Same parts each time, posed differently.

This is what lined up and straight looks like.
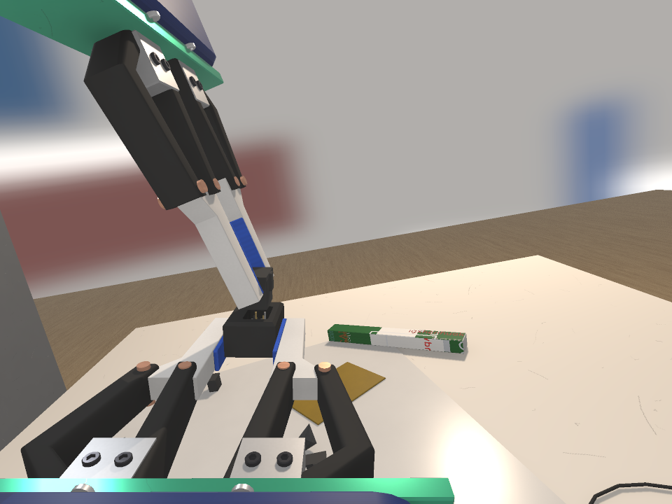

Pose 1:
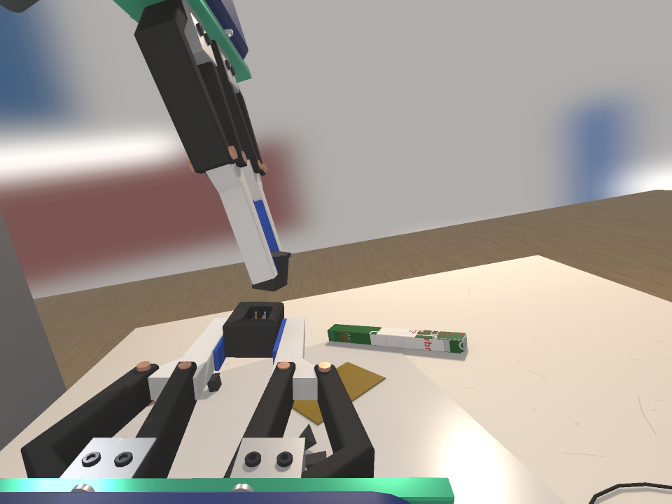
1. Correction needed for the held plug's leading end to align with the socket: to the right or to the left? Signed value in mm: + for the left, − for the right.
+5.6
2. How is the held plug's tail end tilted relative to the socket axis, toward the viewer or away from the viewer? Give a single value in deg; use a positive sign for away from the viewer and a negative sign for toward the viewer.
+4
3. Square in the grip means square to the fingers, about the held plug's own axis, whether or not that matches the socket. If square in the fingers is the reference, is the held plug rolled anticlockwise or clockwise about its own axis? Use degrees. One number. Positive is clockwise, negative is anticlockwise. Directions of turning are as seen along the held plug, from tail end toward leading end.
+14
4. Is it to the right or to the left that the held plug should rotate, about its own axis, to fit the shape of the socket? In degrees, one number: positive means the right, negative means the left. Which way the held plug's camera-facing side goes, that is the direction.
+14
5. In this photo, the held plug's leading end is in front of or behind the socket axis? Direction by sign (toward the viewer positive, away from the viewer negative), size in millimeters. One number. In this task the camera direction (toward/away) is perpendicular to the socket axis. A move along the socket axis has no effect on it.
+1.2
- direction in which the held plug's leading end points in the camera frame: [-0.09, 0.99, 0.15]

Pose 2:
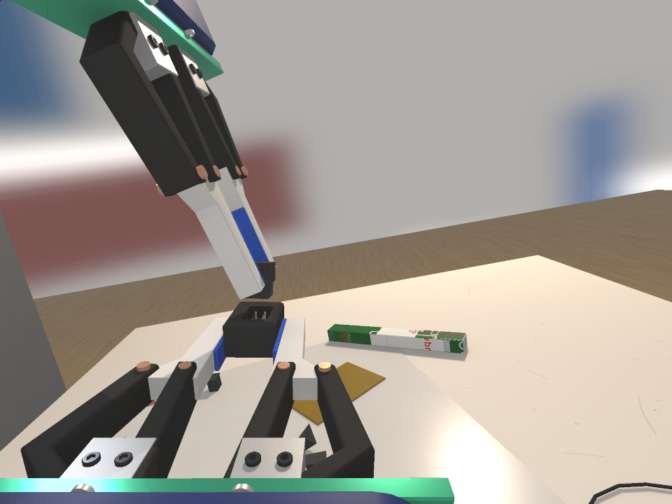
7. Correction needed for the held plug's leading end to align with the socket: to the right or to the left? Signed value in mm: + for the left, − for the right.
+0.5
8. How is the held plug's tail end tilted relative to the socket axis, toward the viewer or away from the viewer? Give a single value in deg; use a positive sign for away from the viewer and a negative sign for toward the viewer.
+12
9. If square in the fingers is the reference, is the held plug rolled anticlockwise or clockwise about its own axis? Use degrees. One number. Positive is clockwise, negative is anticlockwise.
-3
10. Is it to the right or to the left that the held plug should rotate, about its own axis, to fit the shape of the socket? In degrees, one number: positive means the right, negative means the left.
-3
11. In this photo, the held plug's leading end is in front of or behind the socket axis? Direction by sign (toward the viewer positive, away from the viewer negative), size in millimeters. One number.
+4.1
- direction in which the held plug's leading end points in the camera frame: [-0.01, 1.00, 0.02]
